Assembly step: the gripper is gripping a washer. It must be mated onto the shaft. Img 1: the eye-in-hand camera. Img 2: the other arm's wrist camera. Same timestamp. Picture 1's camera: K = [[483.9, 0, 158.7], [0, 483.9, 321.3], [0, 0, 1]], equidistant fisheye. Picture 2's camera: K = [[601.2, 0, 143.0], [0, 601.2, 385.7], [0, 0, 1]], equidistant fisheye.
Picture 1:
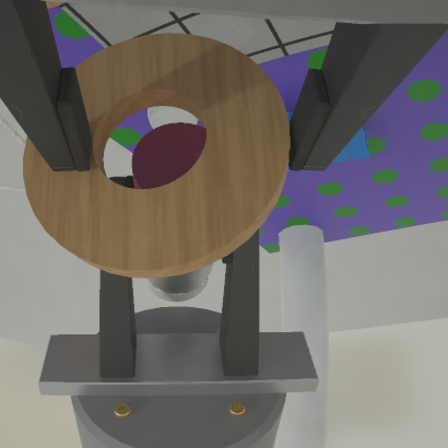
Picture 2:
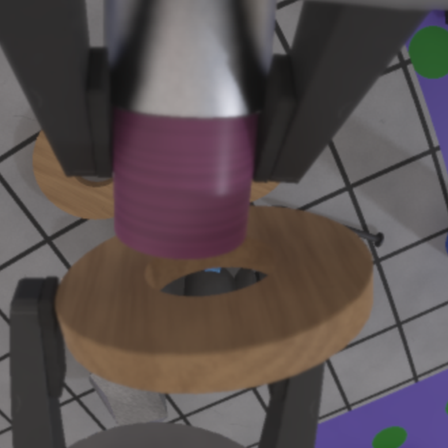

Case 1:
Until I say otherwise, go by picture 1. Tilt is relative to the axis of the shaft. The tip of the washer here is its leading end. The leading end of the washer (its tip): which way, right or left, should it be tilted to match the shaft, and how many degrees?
Left, 11.6°
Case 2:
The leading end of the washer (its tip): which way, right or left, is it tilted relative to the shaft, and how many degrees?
Right, 11.6°
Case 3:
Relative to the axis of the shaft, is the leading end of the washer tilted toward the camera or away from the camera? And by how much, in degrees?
Away, 4.9 degrees
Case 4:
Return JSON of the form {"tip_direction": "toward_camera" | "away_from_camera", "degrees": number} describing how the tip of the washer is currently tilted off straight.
{"tip_direction": "away_from_camera", "degrees": 4.9}
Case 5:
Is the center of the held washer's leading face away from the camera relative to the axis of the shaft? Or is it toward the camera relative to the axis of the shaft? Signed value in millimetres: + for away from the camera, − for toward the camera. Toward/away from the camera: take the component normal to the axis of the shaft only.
-1.3
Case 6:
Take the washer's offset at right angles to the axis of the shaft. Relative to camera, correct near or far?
Far
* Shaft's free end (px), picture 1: [181, 161]
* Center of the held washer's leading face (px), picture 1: [155, 151]
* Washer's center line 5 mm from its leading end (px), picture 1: [150, 140]
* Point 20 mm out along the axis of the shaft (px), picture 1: [183, 106]
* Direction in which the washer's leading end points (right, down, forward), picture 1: [0.22, 0.14, 0.97]
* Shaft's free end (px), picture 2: [180, 227]
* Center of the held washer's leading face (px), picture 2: [210, 263]
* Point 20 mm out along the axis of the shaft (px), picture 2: [175, 325]
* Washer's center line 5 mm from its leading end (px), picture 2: [214, 288]
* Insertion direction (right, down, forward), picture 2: [0.01, -0.75, -0.66]
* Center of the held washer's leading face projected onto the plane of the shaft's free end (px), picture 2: [213, 231]
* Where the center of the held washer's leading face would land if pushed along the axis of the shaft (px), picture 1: [156, 166]
